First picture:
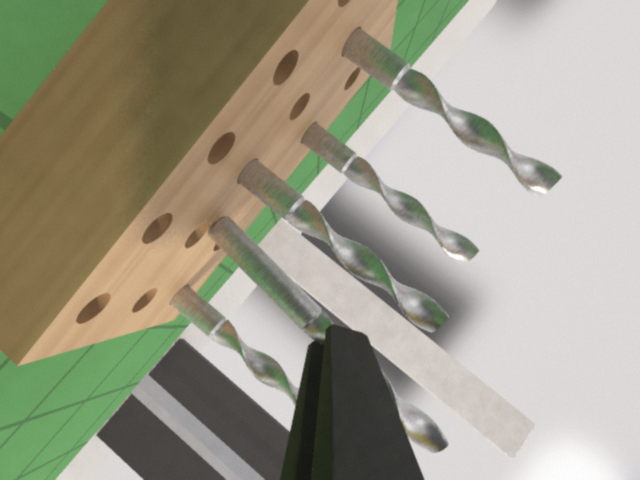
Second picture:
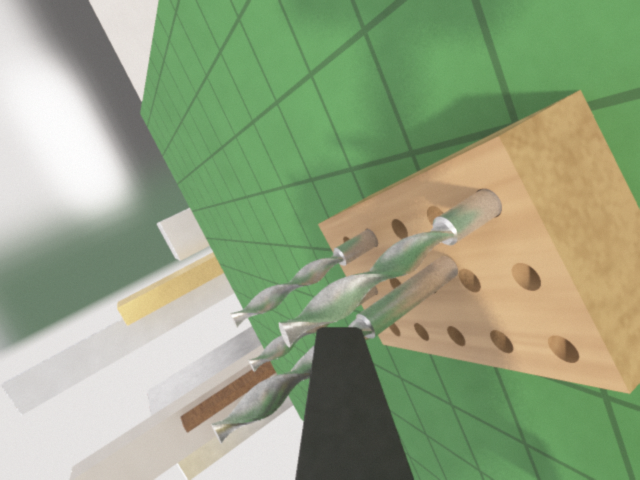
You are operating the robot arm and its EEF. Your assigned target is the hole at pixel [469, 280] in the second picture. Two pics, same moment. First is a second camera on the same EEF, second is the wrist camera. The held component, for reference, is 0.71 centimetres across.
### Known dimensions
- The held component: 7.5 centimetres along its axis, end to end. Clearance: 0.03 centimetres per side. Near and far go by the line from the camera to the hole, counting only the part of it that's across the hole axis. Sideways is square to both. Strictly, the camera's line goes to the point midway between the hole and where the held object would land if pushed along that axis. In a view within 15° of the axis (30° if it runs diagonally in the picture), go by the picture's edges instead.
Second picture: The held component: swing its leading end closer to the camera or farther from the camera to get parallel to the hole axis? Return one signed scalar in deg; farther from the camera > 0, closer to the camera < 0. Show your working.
If it were straight, the held component would be seen about 56° from end-on
It's seen about 50° from end-on
Its tail end leans 56 - 50 = 6° closer to the camera, so its leading end points farther from the camera
Answer: -6
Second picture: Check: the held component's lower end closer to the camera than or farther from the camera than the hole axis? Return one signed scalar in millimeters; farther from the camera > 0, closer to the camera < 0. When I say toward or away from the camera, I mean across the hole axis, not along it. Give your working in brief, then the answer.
The second picture: leading end at (449, 265), hole at (469, 280)
The first picture: leading end at (217, 224), hole at (196, 235)
Let g be the gap along the axis, d the offset away from the second picture's camera, and s the offset downward in the second picture
s ≈ -6.5 mm
In the second picture it looks 1.7 mm out along the axis: 0.82 g + 0.57 d + 0.02 s = 1.7
In the first picture it looks -5.4 mm across the axis (down is positive): -0.87 d + 0.49 s = -5.4
Solving: g = 0.5 mm, d = 2.5 mm
Answer: 2.5
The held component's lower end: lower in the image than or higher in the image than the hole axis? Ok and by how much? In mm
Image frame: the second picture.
Higher, 6.5 mm
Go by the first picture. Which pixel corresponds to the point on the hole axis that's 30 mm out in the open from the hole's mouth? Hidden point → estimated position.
(293, 316)
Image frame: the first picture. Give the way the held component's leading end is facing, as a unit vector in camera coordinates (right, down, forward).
[-0.71, -0.70, 0.09]
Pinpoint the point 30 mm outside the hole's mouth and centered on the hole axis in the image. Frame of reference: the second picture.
(389, 339)
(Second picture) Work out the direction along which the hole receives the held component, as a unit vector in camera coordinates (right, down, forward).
[0.81, -0.46, 0.37]
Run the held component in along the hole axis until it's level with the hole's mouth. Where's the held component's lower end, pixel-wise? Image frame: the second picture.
(450, 265)
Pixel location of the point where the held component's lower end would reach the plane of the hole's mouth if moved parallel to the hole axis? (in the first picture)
(215, 223)
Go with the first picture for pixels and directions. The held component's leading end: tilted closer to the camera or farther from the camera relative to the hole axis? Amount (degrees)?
Closer, 2°
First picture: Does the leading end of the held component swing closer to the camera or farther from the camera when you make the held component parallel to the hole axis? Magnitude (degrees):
Farther, 2°
